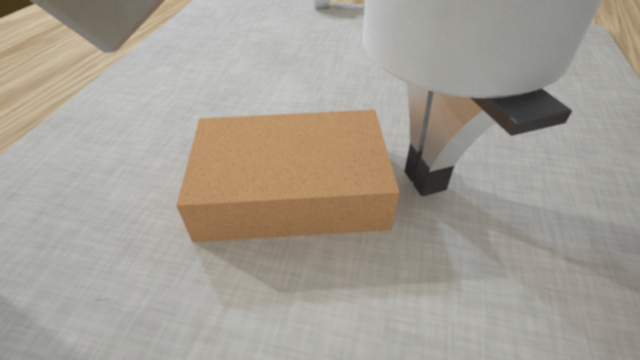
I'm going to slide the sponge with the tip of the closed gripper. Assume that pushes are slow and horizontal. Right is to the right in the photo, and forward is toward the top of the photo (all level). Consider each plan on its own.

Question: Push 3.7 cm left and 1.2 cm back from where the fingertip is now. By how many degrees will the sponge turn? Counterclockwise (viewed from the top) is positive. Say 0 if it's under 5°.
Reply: -6

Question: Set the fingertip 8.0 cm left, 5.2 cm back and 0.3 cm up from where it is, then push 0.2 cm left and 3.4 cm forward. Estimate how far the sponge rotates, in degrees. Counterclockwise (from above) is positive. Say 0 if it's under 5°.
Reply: -6

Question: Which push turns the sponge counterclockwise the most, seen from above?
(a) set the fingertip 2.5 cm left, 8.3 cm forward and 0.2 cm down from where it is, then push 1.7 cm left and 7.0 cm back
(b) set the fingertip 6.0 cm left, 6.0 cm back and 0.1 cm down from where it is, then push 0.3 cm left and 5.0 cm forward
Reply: (b)

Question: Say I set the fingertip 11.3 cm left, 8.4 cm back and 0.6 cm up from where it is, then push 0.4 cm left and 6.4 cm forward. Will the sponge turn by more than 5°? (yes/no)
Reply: yes

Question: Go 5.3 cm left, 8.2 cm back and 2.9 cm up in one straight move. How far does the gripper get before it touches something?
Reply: About 2.4 cm

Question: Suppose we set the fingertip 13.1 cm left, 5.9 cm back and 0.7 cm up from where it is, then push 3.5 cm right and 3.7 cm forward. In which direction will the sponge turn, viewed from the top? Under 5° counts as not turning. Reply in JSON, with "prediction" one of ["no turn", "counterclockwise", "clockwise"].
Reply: {"prediction": "clockwise"}

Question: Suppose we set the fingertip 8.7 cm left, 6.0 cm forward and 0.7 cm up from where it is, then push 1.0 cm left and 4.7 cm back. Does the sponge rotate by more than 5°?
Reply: Yes.

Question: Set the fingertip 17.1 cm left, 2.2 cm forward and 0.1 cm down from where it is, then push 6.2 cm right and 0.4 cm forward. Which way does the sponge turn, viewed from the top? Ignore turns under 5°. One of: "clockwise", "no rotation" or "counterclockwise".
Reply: clockwise

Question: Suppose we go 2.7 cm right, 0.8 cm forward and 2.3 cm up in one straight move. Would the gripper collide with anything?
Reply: No
